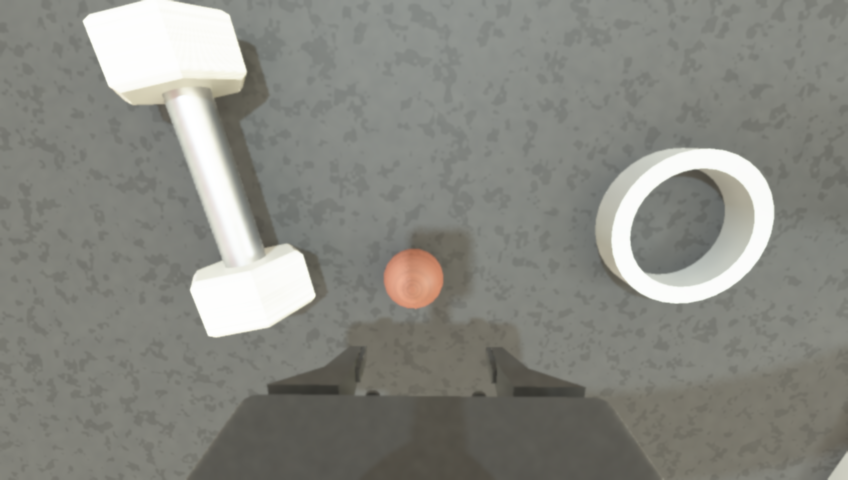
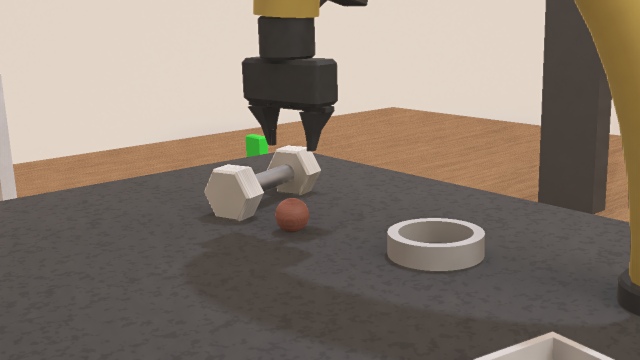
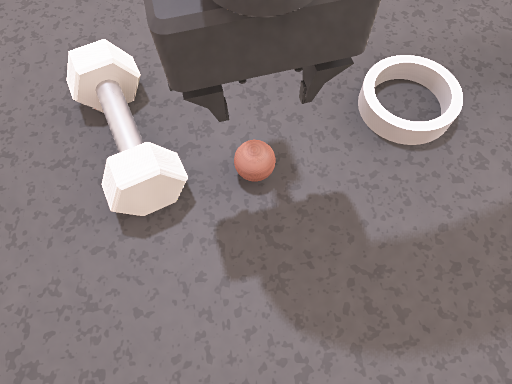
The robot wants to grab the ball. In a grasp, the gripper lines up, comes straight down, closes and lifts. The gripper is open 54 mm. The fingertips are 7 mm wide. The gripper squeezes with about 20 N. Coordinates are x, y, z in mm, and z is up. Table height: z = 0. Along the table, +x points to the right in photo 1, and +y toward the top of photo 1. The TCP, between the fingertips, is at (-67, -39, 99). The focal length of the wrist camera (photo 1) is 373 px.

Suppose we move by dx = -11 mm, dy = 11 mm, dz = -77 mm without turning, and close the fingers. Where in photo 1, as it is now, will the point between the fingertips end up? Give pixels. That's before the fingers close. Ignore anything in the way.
(409, 271)

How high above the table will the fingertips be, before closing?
22 mm

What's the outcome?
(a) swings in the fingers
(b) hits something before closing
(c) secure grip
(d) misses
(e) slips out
c
